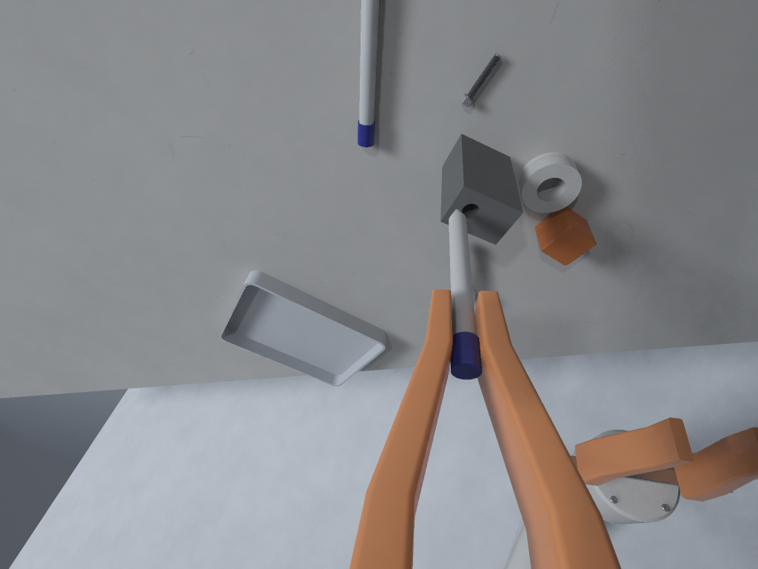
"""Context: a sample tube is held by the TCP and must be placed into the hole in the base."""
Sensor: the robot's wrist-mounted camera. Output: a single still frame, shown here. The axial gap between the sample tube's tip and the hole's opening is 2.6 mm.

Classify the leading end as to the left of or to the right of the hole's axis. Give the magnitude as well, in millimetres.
6.7 mm left
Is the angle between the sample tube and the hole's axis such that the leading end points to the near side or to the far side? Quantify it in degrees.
0°
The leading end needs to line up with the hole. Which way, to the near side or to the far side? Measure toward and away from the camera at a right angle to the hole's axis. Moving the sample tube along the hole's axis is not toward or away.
Far side
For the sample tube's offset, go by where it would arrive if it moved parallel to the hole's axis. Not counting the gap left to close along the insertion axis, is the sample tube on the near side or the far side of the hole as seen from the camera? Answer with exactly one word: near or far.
near
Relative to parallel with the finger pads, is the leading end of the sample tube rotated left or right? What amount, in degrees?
0°
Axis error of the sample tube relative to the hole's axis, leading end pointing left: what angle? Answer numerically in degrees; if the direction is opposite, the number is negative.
1
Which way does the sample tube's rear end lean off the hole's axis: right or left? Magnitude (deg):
1° right
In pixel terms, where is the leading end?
[457, 210]
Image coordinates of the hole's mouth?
[470, 211]
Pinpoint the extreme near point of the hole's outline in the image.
[470, 203]
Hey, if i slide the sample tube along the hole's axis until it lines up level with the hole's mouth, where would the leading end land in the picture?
[457, 208]
